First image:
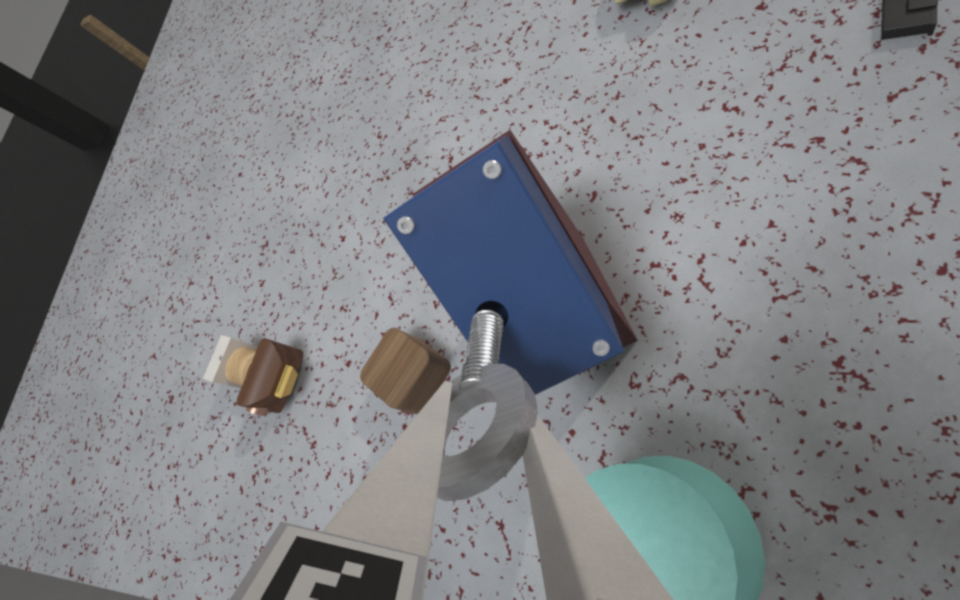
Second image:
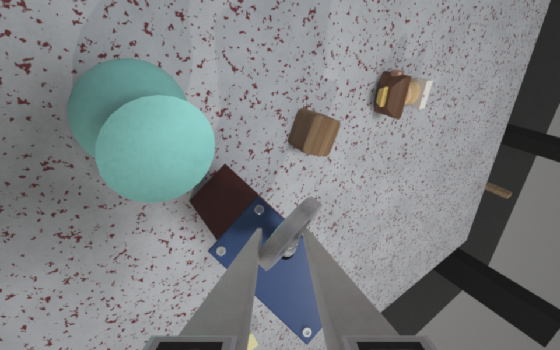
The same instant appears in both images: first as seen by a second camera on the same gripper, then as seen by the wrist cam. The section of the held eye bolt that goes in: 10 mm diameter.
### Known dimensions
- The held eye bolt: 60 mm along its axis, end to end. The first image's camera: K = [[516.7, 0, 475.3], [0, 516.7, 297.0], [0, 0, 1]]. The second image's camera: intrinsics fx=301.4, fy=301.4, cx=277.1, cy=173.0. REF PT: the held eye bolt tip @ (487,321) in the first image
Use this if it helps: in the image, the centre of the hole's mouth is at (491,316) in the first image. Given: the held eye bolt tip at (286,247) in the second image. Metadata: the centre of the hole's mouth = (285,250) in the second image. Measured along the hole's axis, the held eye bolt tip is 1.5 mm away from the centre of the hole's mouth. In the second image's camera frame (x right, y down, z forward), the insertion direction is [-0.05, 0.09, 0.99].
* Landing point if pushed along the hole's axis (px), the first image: (488,319)
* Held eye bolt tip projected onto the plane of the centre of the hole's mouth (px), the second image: (286,247)

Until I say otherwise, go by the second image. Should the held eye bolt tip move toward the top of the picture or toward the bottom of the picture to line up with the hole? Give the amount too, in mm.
Down, 1.4 mm

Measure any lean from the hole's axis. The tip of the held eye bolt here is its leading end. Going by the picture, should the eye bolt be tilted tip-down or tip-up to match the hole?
tip-up

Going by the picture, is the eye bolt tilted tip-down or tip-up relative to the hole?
tip-down
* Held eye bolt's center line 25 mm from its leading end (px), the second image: (288,239)
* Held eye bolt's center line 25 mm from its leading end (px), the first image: (477,379)
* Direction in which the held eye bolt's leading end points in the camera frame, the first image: [0.13, -0.61, 0.79]
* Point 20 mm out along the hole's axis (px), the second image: (288,256)

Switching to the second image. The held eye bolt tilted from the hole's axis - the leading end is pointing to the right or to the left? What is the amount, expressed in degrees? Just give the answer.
Right, 3°

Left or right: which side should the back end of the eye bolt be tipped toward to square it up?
Right
